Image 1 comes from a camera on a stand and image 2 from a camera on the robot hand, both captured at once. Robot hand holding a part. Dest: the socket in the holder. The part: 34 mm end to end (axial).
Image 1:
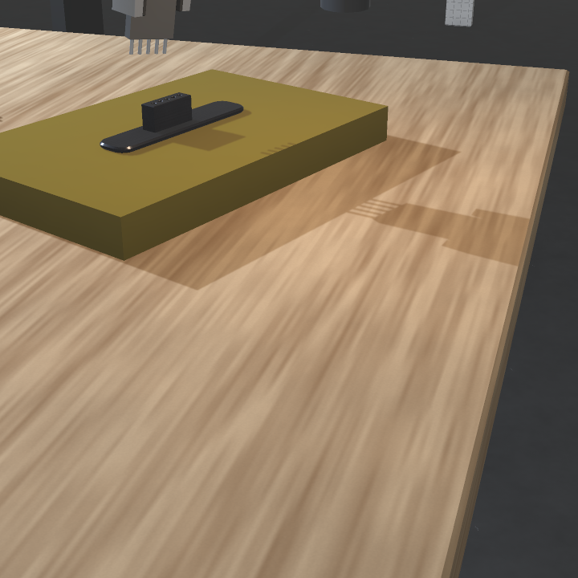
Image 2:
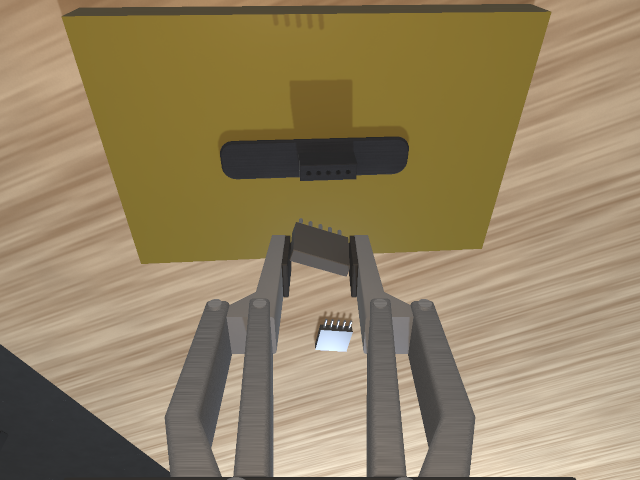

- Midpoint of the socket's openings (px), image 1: (166, 99)
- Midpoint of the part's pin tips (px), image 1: (147, 53)
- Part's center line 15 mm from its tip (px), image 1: (149, 26)
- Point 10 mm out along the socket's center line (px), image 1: (165, 81)
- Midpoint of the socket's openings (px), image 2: (328, 172)
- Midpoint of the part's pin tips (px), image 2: (320, 225)
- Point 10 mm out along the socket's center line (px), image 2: (330, 182)
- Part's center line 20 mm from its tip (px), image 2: (320, 246)
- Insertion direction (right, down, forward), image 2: [-0.08, -0.60, 0.79]
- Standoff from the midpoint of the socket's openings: 21.1 mm
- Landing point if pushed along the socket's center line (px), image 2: (317, 203)
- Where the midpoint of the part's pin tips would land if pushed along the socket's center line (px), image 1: (150, 91)

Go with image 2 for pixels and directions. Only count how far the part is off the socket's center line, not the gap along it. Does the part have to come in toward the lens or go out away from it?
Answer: in

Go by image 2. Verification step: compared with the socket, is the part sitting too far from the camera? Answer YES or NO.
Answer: YES

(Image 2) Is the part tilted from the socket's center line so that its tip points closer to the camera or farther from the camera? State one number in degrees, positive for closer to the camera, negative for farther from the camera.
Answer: -7

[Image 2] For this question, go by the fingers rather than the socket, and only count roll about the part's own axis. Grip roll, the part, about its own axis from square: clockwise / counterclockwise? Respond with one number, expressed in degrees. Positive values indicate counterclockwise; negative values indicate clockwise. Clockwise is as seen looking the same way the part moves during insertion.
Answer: -19

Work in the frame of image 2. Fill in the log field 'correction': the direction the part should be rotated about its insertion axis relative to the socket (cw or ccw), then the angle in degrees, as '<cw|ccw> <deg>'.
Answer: ccw 19

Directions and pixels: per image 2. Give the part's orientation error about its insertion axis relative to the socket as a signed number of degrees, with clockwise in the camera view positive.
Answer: 19°

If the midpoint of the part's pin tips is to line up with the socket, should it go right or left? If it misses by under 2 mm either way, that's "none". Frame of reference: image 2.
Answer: Right

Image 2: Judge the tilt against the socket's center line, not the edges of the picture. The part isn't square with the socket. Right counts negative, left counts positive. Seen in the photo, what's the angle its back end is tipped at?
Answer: 3°

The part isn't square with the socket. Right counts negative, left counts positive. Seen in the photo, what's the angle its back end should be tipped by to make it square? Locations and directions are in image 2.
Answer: -3°
